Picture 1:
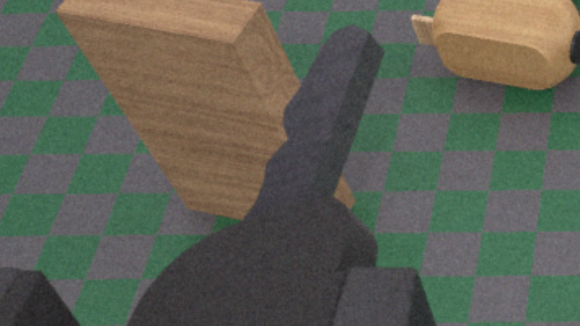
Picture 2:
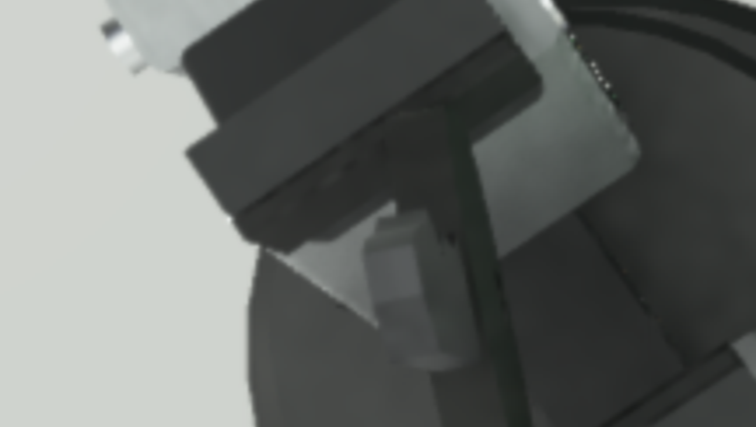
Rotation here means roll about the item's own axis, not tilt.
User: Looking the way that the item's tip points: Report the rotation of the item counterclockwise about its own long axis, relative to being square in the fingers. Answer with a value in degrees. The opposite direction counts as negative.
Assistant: 23

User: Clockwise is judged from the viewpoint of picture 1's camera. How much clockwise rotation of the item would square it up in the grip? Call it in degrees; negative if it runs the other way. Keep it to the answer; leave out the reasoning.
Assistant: 23

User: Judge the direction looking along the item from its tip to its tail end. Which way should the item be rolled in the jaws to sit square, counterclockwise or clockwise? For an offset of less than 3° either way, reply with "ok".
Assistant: counterclockwise

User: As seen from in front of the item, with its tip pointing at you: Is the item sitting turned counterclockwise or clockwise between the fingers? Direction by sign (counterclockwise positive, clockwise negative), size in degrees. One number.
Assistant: -23
